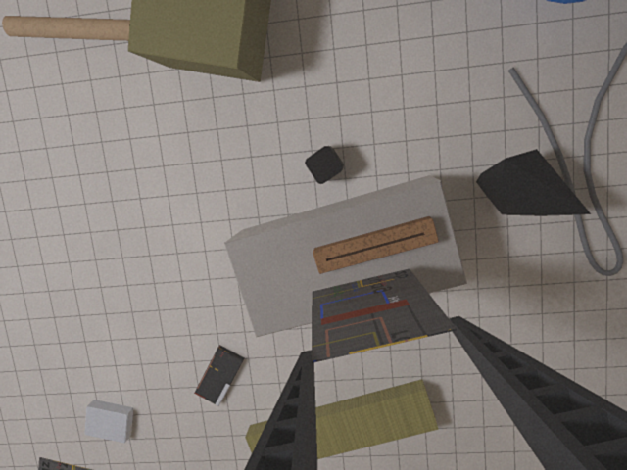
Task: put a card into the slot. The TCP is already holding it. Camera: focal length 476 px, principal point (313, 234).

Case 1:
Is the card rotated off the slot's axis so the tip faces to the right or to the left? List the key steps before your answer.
Tip at (360, 280)
50 mm back along its center line: (371, 312)
If it were straight, that would be at (360, 312)
The difference has a component of 11.1 px to the right
At about 2.3 px/mm, that's 11.1 / 2.3 = 4.8 mm
Its rear end leans asin(4.8 / 50) = 6° that way, so its tip points to the left
Answer: Left
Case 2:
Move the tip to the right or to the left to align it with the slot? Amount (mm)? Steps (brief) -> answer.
Tip at (360, 280), slot at (374, 247)
Gap along the axis ≈ 2.7 mm
Pushed straight in, it lands at (360, 279)
Its miss has a component of 13.4 px to the left
Scale that way ≈ 1.86 px/mm
Offset = 13.4 / 1.86 = 7.2 mm
Answer: Right, 7.2 mm
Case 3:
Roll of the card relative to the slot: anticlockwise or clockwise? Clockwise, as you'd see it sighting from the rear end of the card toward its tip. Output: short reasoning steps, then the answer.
Across its tip, its midline runs from (314, 291) to (407, 269)
Matched to the slot, that would run from (315, 293) to (406, 267)
So it's rolled about 3° clockwise
Answer: Clockwise
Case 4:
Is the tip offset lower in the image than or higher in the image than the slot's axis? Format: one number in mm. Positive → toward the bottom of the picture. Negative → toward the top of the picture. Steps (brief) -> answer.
Tip at (360, 280), slot at (374, 247)
Gap along the axis ≈ 2.7 mm
Pushed straight in, it lands at (360, 279)
Its miss has a component of 32.5 px toward the bottom of the picture
Scale that way ≈ 1.79 px/mm
Offset = 32.5 / 1.79 = 18.2 mm
Answer: +18.2
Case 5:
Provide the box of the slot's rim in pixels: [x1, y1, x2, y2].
[327, 232, 423, 261]
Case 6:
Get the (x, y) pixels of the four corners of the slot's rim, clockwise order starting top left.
(327, 258), (422, 232), (423, 235), (328, 261)
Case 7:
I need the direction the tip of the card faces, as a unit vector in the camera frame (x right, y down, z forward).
[0.00, -0.18, 0.98]
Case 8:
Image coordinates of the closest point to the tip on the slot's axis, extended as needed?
(374, 248)
